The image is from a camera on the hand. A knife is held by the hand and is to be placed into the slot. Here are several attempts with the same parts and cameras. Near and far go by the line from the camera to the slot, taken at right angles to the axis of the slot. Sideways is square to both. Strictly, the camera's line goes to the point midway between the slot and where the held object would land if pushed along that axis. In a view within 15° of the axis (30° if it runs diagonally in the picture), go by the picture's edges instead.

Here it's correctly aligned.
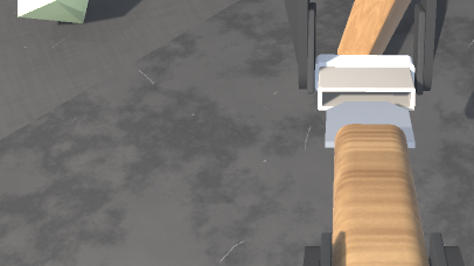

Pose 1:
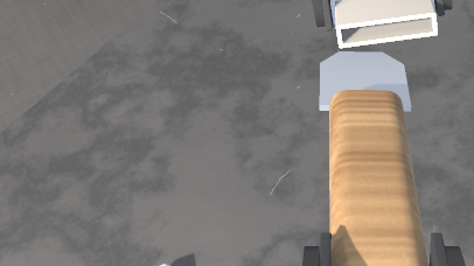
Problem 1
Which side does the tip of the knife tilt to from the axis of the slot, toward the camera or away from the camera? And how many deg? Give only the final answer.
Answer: Toward, 3°

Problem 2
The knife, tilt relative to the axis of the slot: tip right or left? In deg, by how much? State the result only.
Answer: 0°

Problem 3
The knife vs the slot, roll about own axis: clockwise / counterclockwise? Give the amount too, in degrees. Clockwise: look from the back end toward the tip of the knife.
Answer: Clockwise, 10°

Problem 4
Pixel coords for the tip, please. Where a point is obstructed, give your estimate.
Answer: (361,53)

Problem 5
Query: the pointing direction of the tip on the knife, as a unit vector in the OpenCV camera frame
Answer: [-0.07, -0.47, 0.88]

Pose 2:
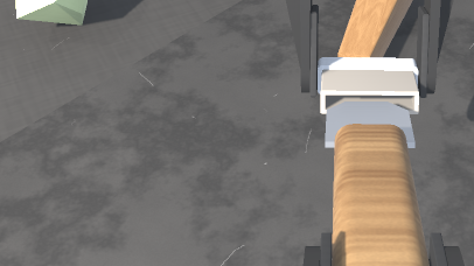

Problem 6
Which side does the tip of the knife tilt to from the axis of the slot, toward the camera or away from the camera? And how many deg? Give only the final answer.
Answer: 0°

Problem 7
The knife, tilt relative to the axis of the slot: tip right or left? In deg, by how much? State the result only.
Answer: 0°

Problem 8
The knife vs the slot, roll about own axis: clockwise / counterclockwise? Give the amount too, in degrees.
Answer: 0°

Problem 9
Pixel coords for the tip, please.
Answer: (366,102)

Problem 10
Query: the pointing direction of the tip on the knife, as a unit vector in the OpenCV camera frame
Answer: [-0.06, -0.30, 0.95]

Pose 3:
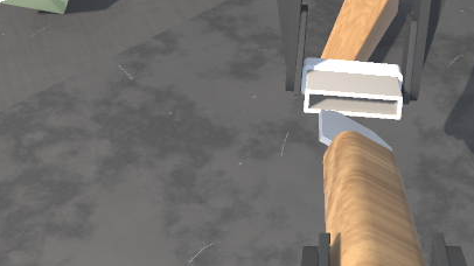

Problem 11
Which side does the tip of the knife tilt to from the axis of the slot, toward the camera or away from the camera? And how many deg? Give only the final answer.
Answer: Away, 3°

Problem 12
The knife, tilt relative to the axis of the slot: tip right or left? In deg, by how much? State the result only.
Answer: Left, 2°

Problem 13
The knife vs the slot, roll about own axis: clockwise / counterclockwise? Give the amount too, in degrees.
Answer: Clockwise, 26°

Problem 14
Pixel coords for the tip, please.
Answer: (353,122)

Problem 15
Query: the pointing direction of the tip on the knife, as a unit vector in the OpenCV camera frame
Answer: [-0.09, -0.23, 0.97]

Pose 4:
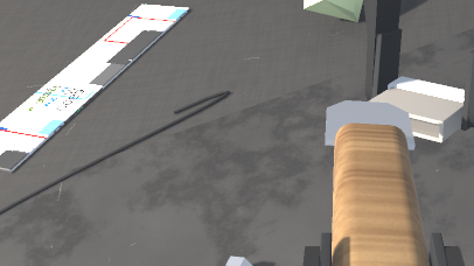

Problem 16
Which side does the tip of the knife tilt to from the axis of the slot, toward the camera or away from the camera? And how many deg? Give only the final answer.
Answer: Away, 25°

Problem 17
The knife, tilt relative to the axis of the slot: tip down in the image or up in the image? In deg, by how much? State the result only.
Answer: Up, 20°

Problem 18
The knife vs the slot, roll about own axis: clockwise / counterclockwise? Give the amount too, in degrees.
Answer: Clockwise, 3°

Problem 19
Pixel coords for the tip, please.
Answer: (366,102)

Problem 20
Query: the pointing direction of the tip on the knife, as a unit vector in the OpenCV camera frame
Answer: [-0.06, -0.30, 0.95]

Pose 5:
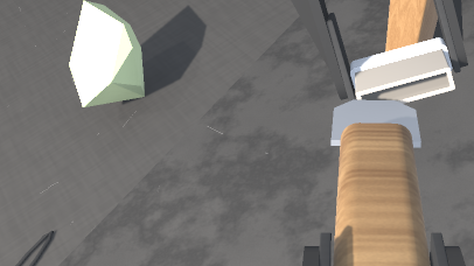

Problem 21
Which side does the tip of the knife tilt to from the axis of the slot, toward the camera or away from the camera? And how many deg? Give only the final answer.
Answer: Toward, 1°

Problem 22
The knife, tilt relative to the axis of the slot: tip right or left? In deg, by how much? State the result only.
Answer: Right, 1°

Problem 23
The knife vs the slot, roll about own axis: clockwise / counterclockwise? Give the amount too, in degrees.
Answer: Clockwise, 17°

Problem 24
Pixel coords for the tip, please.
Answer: (374,101)

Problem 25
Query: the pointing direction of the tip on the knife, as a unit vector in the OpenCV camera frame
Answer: [-0.03, -0.30, 0.95]

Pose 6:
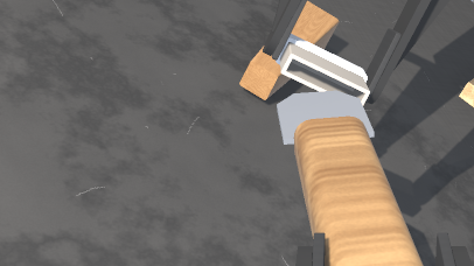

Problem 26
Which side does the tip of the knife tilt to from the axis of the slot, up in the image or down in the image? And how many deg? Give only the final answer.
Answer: Up, 8°

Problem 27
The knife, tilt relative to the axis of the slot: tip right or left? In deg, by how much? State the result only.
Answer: Left, 3°

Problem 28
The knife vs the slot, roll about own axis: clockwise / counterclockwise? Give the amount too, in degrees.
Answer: Counterclockwise, 29°

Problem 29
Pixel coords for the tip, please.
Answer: (315,93)

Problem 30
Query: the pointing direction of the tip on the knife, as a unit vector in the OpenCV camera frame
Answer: [-0.21, -0.33, 0.92]

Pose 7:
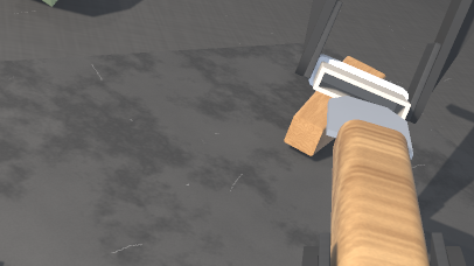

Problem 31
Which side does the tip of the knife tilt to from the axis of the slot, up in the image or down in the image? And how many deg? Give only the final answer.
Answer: Up, 13°

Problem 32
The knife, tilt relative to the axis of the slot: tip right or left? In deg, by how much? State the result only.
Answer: Right, 2°

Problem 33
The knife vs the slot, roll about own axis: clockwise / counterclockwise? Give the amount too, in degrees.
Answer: Counterclockwise, 6°

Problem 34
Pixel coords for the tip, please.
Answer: (366,102)

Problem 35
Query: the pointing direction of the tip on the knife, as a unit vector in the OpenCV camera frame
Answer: [-0.06, -0.30, 0.95]
